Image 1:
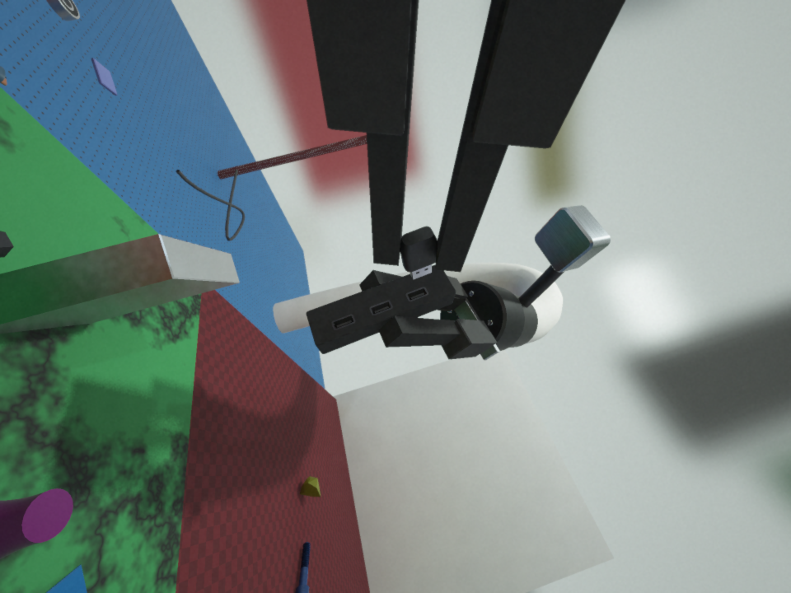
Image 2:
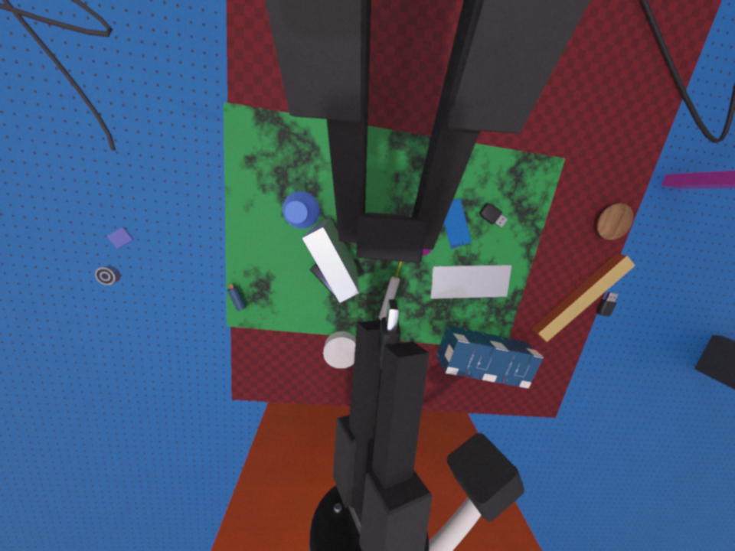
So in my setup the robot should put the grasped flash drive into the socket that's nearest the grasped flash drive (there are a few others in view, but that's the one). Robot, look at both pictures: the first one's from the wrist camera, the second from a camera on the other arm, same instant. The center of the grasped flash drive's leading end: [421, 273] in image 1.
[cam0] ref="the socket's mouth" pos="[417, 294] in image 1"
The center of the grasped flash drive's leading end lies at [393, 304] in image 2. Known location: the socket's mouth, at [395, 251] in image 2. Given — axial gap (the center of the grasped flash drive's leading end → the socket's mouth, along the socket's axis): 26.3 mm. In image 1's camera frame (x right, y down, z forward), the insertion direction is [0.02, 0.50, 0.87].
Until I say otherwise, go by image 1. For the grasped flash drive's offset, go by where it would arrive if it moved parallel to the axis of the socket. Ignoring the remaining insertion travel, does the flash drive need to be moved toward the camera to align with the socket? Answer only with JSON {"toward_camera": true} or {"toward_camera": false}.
{"toward_camera": false}

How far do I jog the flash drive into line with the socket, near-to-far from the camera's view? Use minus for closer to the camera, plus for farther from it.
+1.1 mm

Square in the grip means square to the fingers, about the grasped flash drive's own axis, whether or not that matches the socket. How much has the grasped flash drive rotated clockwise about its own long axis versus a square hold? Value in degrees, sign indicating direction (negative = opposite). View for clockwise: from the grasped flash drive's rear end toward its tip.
-26.4

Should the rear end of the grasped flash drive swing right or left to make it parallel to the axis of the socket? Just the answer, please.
right

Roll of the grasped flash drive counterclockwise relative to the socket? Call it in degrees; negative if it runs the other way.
-2.5

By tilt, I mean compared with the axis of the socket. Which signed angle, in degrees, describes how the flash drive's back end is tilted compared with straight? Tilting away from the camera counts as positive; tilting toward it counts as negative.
-2.8°

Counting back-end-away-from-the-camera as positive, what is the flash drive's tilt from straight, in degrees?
-2.8 degrees
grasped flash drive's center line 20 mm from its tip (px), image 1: [419, 253]
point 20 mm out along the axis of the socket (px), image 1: [418, 277]
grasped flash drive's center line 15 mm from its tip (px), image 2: [390, 330]
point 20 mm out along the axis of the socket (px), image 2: [391, 291]
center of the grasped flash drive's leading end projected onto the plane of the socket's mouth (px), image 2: [399, 252]
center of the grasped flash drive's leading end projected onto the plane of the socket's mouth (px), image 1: [419, 295]

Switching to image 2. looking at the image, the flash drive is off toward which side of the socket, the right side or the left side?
the right side
